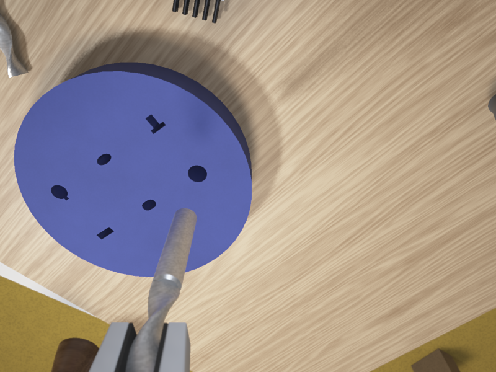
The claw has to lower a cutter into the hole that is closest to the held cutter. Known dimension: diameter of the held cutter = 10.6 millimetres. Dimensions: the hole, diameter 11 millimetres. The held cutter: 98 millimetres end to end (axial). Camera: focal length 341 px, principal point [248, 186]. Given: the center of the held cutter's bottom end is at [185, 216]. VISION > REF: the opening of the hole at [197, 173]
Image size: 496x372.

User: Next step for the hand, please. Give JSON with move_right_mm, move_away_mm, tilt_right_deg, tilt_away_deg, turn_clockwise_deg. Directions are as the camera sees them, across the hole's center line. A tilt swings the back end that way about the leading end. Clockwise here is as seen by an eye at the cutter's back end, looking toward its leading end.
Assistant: {"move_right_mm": 0.0, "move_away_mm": 0.0, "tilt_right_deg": 0, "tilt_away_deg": 0, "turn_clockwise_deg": 0}
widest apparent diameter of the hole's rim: 19 px
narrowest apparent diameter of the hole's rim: 17 px
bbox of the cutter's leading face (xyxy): [176, 208, 194, 223]
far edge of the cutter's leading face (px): [183, 223]
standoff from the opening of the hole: 43 mm
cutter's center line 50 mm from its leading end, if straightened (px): [162, 300]
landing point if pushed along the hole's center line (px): [197, 173]
